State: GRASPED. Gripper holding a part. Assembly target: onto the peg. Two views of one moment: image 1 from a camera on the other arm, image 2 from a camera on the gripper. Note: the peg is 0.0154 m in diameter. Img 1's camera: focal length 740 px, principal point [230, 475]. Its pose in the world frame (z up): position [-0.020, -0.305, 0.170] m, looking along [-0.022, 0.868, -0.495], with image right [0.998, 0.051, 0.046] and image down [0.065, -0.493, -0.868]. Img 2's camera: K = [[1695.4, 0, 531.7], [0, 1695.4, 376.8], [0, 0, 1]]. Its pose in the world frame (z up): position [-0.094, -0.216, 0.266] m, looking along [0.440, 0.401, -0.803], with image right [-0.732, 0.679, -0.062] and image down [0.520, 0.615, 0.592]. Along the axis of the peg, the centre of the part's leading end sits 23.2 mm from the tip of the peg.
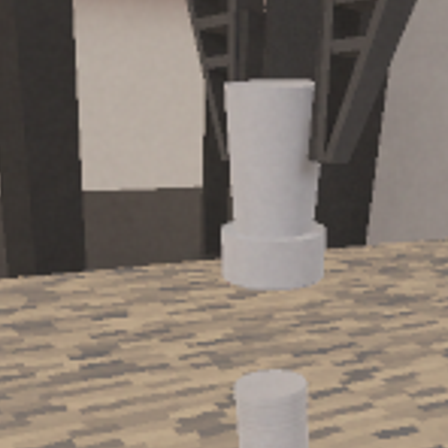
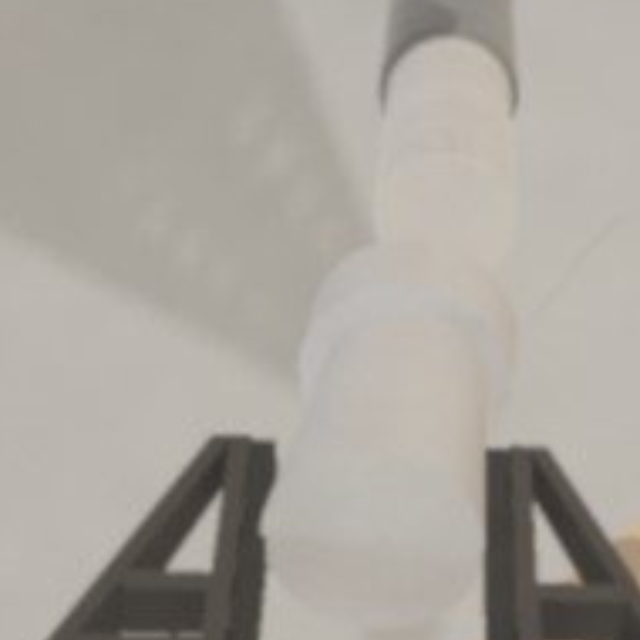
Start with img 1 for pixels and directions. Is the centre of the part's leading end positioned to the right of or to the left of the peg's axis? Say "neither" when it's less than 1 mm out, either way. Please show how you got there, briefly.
Leading end at [272, 275], peg at [270, 383]
Gap along the axis ≈ 23.2 mm
Pushed straight on, it lands at [278, 386]
Its miss has a component of 8.0 px to the right
Scale that way ≈ 4.75 px/mm
Offset = 8.0 / 4.75 = 1.7 mm
Answer: right

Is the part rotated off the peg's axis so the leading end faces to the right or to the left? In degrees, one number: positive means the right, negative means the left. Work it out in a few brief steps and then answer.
Leading end at [272, 275]
30 mm back along its center line: [276, 103]
If it were straight, that would be at [263, 103]
The difference has a component of 12.7 px to the right
At about 5.77 px/mm, that's 12.7 / 5.77 = 2.2 mm
Its back end leans asin(2.2 / 30) = 4° that way, so its leading end points to the left
Answer: -4

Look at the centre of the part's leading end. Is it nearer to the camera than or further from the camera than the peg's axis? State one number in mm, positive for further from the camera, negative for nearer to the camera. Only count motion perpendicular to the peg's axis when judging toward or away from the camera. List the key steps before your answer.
Img 1: leading end at [272, 275], peg at [270, 383]
Img 2: leading end at [415, 328], peg at [445, 222]
Let g be the gap along the axis, d the offset away from img 1's camera, and s the offset to the right in img 1
s ≈ 1.7 mm
In img 1 it looks 20.7 mm out along the axis: 0.92 g + 0.38 d = 20.7
In img 2 it looks -2.6 mm across the axis (right is positive): 0.73 d - 0.68 s = -2.6
Solving: g = 23.3 mm, d = -2.0 mm
Answer: -2.0
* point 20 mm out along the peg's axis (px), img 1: [264, 289]
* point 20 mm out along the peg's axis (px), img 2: [442, 313]
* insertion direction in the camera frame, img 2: [-0.03, -0.52, 0.85]
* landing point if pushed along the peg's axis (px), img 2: [421, 220]

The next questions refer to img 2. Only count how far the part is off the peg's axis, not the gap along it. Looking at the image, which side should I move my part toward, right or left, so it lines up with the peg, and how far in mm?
Right, 2.6 mm

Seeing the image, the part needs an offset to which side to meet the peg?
The right
